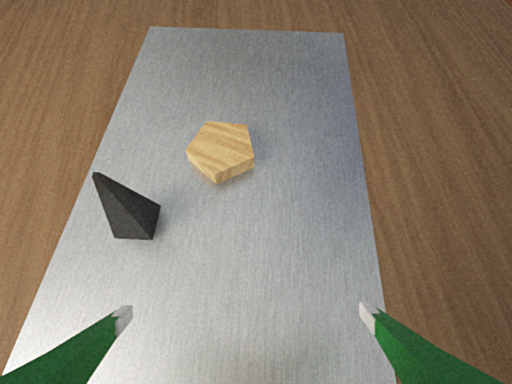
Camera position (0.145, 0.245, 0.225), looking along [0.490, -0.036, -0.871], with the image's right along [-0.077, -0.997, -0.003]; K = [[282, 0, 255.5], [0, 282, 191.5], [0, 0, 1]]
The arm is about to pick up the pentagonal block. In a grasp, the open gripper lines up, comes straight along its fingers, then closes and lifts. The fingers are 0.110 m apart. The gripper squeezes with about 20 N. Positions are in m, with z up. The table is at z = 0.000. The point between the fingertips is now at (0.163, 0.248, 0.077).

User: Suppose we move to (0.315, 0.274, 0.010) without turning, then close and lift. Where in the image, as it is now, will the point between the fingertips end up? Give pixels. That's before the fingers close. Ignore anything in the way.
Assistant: (212, 151)

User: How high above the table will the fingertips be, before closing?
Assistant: 0.010 m

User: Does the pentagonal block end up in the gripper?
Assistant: Yes.
